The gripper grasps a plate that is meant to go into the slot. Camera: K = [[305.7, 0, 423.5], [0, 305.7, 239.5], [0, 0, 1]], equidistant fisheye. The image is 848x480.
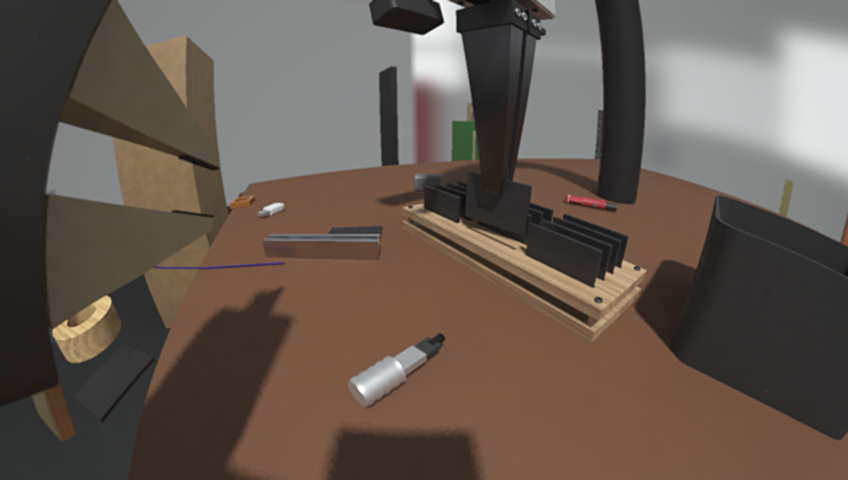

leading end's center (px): (493, 225)
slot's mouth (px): (489, 236)
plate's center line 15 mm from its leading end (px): (495, 205)
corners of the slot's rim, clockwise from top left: (464, 226), (468, 225), (517, 248), (513, 249)
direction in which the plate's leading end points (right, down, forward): [-0.01, 0.91, 0.42]
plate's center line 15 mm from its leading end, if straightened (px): (495, 205)
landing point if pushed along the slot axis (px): (493, 235)

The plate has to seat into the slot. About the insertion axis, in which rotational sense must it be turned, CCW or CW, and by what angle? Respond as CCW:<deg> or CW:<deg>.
CW:13

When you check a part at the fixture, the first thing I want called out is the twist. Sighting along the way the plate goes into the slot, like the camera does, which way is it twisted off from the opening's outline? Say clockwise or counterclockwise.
counterclockwise

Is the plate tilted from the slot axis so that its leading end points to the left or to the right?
left

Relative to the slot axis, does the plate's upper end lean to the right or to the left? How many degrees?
2° right

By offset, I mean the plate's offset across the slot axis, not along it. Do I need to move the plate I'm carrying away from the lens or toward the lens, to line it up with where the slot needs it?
I need to move it toward the lens.

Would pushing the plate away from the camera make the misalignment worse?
Yes

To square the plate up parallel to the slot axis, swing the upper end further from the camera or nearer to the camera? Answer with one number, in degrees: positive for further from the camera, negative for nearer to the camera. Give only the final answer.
2

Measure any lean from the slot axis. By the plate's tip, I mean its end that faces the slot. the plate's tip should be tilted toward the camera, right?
yes
